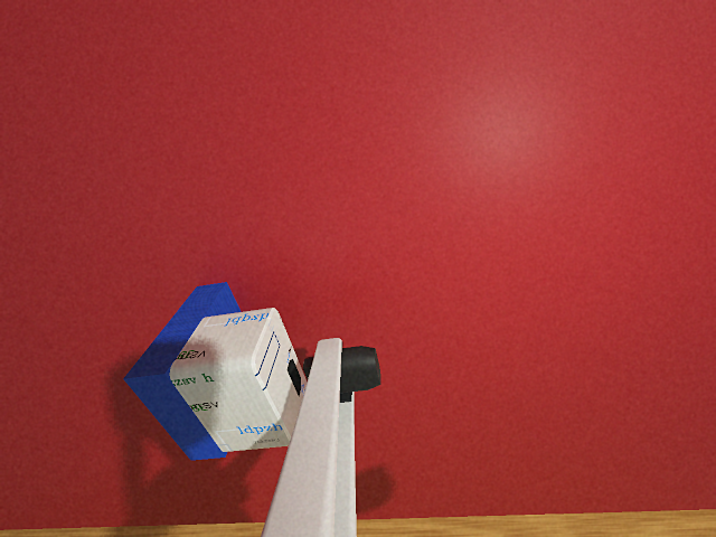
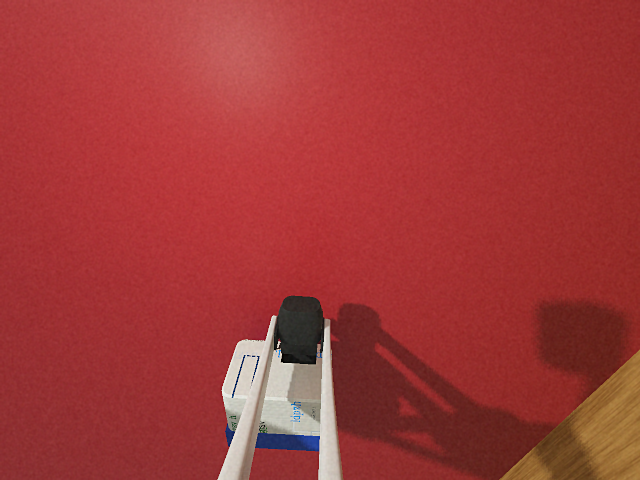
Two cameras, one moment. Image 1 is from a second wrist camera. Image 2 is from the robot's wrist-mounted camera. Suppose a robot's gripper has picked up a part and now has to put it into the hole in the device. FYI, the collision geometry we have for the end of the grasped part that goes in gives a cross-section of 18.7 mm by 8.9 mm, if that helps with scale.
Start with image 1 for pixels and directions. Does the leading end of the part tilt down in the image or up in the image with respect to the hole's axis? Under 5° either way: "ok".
ok
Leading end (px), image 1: (309, 374)
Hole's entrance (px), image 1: (295, 376)
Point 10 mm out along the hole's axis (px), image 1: (315, 373)
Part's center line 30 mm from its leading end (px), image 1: (373, 366)
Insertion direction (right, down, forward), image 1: [-0.98, 0.15, 0.11]
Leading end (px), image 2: (299, 347)
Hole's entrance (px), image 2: (299, 356)
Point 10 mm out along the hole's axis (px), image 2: (299, 344)
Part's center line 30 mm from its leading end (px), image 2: (301, 306)
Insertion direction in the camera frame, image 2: [-0.07, 0.85, 0.51]
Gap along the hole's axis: 7 mm
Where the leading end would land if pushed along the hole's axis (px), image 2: (299, 356)
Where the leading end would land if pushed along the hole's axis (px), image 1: (295, 376)
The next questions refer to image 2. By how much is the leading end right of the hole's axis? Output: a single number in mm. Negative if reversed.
0
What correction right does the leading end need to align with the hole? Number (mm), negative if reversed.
0
